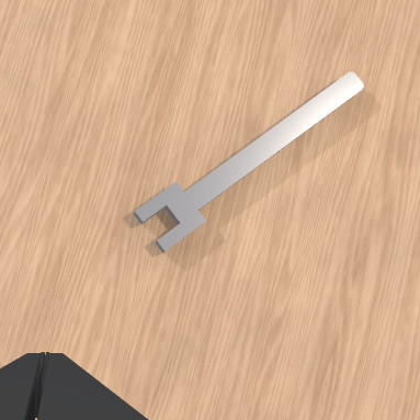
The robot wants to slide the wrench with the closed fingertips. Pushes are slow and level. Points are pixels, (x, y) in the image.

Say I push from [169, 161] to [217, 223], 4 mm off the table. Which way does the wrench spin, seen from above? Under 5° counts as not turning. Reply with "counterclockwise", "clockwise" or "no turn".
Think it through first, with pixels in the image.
In the image, it goes mostly down.
The center of mass is at [244, 162].
The push's line passes left of the center of mass.
Pushing down, left of the center of mass, turns it counterclockwise.
Answer: counterclockwise
